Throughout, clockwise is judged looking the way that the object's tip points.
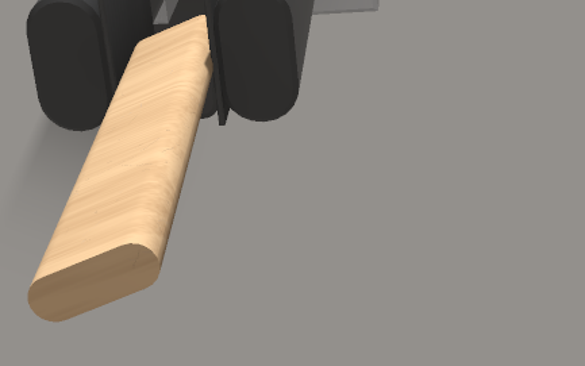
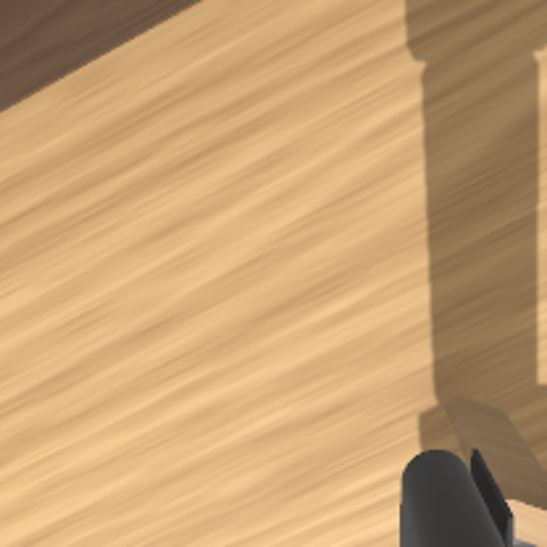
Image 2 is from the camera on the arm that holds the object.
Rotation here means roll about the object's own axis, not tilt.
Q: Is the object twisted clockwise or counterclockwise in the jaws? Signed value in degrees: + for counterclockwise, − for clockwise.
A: -19.7
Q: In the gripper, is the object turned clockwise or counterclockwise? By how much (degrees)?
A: 19.7° clockwise
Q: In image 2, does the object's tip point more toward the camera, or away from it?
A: Away
